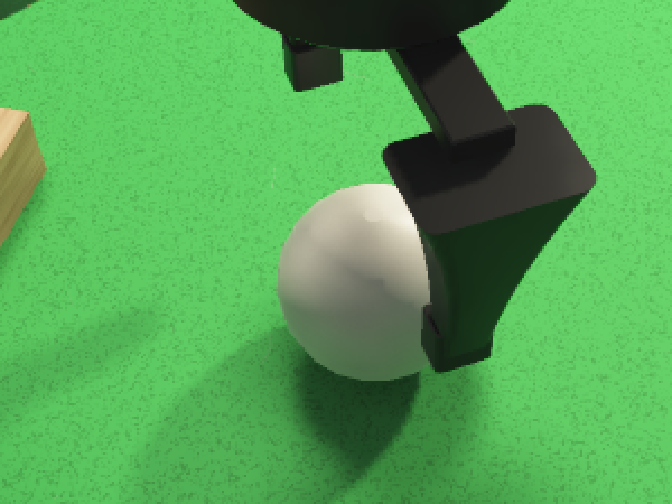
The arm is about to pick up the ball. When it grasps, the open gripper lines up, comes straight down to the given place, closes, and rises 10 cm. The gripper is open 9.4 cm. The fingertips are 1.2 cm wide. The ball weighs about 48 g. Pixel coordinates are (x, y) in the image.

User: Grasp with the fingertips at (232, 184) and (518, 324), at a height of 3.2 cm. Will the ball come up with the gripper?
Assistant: Yes
